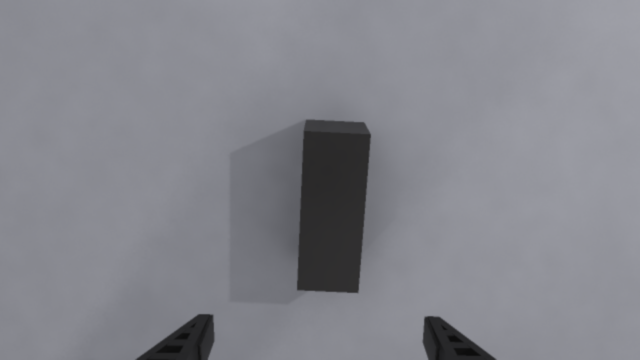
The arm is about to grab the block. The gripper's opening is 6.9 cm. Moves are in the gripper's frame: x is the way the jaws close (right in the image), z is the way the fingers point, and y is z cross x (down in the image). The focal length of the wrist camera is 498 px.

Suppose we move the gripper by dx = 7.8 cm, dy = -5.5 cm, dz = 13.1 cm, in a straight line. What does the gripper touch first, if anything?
The block

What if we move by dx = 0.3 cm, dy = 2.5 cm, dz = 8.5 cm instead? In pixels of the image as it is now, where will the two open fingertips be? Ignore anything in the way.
[256, 279] and [392, 280]

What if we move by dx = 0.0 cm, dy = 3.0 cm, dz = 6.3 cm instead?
[245, 309] and [392, 310]
